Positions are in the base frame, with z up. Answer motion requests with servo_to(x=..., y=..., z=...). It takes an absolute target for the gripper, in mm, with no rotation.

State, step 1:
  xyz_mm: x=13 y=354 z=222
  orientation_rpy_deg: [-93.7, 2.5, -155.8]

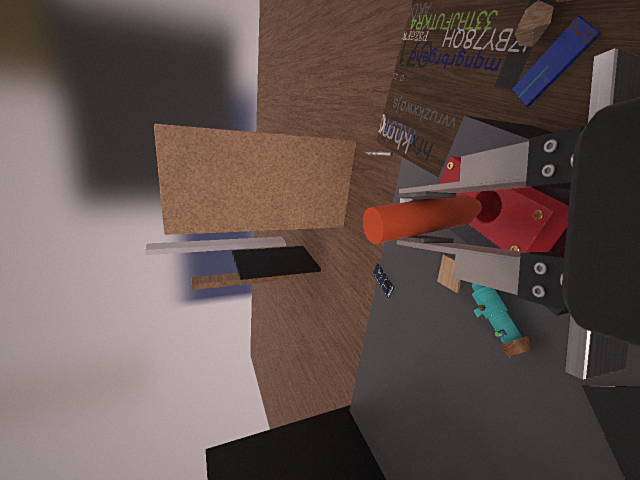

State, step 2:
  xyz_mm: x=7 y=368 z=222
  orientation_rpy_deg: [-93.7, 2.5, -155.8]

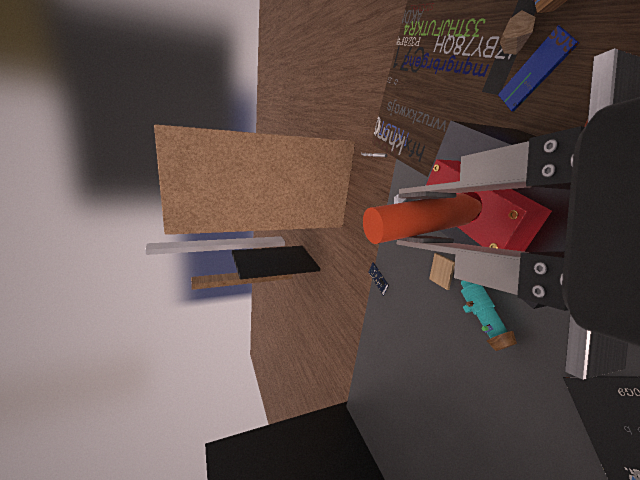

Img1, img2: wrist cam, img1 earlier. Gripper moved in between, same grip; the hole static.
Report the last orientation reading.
[-93.7, 2.5, -155.8]

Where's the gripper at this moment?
x=7 y=368 z=222

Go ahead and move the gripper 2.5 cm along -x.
servo_to(x=-18, y=368, z=222)
